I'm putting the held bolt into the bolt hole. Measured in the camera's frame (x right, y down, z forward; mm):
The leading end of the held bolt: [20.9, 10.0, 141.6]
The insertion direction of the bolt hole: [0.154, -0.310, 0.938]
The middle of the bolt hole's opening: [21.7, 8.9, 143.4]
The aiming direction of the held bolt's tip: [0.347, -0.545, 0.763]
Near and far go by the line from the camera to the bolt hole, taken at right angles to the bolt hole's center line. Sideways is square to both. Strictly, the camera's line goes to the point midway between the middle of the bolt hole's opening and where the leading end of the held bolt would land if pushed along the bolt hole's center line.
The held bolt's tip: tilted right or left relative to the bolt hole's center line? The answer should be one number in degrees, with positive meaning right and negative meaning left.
+12

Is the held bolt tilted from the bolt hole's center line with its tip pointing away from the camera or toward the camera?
Toward

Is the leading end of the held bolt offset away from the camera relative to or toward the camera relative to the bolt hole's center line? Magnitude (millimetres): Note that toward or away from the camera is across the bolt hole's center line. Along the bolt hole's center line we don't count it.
0 mm

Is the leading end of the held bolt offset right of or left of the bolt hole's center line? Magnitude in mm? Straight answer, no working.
0 mm
